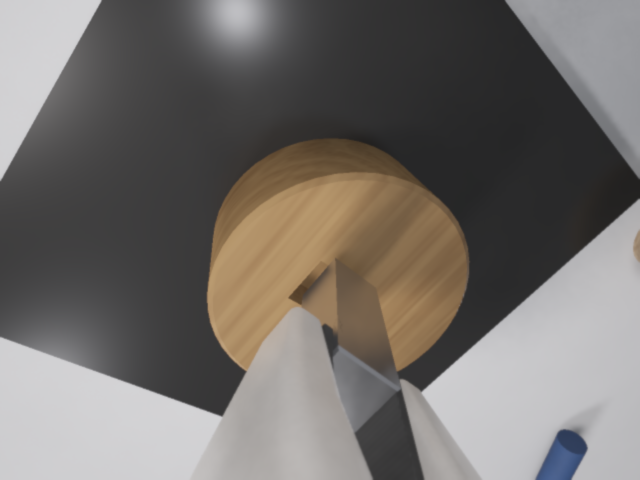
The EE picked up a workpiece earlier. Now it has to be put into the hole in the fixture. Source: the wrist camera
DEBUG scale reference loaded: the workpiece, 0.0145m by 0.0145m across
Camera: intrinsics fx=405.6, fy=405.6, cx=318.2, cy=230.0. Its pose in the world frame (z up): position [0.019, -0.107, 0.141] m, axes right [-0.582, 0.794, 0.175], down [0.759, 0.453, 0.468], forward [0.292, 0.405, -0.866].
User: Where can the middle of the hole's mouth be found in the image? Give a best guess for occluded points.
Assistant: (324, 291)

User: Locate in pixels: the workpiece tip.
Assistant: (339, 290)

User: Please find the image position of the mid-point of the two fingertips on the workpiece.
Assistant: (342, 369)

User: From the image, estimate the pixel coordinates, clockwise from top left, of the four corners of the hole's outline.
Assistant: (321, 260), (359, 285), (326, 319), (287, 297)

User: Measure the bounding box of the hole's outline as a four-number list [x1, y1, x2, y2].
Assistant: [287, 260, 359, 319]

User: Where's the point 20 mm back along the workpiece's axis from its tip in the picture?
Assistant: (341, 328)

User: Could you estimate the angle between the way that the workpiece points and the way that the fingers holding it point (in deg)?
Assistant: 0

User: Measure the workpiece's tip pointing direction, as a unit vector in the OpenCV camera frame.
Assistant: [0.03, -0.30, 0.95]

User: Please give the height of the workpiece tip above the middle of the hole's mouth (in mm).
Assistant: 3.2

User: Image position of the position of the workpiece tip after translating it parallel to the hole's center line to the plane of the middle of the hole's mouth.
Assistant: (336, 283)

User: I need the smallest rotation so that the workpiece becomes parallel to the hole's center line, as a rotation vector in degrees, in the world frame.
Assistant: [-16, 2, 0]

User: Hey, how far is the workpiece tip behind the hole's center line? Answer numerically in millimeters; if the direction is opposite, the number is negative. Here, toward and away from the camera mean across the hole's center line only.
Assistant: -1.1

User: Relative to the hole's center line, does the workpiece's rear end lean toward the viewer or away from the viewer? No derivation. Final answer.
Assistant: toward

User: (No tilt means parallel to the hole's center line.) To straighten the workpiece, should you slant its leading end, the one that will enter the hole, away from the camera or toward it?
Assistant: toward

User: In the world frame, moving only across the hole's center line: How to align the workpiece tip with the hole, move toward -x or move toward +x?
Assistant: +x

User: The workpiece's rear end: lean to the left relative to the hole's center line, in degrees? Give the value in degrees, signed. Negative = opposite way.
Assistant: 8

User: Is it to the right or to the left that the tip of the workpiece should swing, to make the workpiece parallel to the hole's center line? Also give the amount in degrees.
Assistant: 8° left

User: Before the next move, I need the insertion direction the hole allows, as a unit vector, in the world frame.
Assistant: [0.00, 0.00, -1.00]
